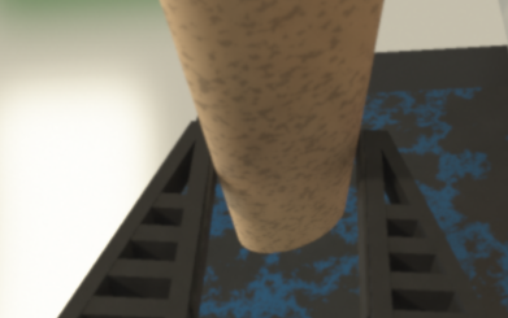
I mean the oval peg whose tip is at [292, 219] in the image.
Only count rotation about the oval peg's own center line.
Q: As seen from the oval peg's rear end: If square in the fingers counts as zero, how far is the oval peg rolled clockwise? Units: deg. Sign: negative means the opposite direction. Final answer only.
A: -24
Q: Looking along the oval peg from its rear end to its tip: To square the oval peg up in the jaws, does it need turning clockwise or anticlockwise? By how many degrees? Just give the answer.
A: clockwise, 24 degrees
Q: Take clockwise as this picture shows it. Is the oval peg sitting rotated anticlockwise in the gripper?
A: yes
